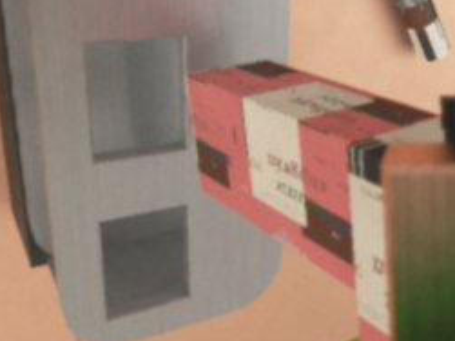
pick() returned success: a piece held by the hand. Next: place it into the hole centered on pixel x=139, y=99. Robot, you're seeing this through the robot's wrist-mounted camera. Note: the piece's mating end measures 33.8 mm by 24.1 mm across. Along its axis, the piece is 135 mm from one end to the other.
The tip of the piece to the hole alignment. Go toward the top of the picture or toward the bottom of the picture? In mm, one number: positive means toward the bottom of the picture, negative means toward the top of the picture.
-6.5
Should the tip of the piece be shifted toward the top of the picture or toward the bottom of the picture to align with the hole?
Up
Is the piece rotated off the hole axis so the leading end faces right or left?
Left
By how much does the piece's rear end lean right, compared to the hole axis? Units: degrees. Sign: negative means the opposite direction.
7
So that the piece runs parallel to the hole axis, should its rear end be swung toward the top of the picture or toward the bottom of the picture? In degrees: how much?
Down, 7 deg
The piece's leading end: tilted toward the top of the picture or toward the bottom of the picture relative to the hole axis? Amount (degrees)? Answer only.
Down, 7 deg
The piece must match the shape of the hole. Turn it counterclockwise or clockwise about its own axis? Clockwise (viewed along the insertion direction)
Clockwise
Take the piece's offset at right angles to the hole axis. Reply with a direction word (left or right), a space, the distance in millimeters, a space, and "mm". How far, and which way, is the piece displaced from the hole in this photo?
right 19.3 mm
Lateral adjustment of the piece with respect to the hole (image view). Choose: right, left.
Left
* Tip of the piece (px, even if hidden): (232, 122)
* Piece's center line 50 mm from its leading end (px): (329, 168)
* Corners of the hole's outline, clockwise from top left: (85, 44), (183, 38), (186, 147), (95, 161)
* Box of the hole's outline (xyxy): [85, 38, 186, 161]
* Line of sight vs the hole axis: 25 deg
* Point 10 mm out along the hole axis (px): (149, 112)
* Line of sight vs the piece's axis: 29 deg
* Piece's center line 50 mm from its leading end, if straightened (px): (311, 199)
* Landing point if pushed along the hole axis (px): (211, 101)
